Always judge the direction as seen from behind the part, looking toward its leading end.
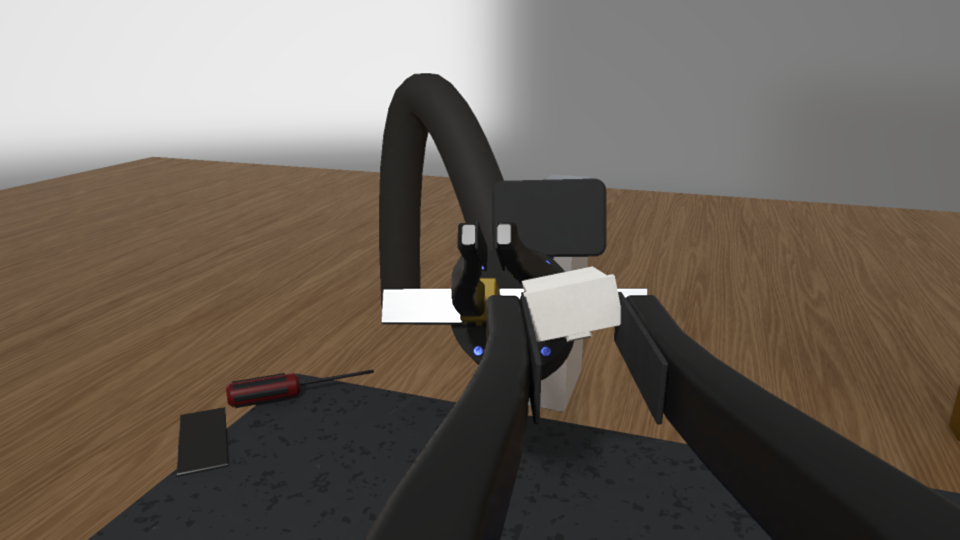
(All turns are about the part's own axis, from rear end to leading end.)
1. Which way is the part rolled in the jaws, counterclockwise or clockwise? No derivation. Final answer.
counterclockwise
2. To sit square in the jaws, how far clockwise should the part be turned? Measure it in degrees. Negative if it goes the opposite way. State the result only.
12.0
